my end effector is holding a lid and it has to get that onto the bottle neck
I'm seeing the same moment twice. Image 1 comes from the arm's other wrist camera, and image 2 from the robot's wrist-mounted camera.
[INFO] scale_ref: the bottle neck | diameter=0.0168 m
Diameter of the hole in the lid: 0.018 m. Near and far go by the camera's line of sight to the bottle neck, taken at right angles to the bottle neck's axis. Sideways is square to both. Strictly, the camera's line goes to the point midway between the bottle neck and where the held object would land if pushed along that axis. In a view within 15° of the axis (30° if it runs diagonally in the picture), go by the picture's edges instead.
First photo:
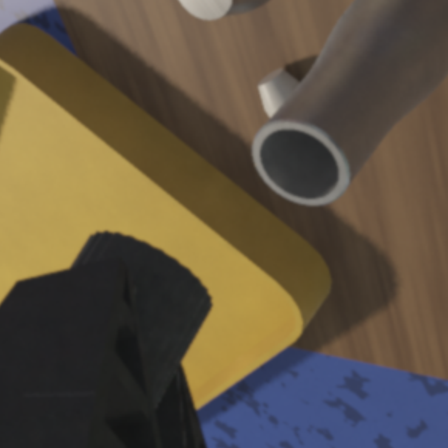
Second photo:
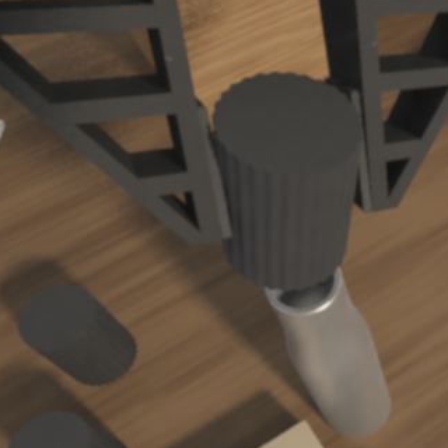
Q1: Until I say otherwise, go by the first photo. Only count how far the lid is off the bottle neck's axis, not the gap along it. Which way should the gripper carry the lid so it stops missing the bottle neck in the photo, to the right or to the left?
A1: It should carry it to the right.
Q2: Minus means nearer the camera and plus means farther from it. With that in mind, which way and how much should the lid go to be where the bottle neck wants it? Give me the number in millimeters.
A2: -5 mm
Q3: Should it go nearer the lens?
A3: Yes
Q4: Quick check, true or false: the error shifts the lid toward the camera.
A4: False
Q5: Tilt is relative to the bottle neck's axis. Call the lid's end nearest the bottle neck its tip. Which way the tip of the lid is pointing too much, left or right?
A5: It points too much to the left.
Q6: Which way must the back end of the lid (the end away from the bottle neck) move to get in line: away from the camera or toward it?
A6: Toward it
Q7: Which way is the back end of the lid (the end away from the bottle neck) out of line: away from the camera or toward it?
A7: Away from the camera
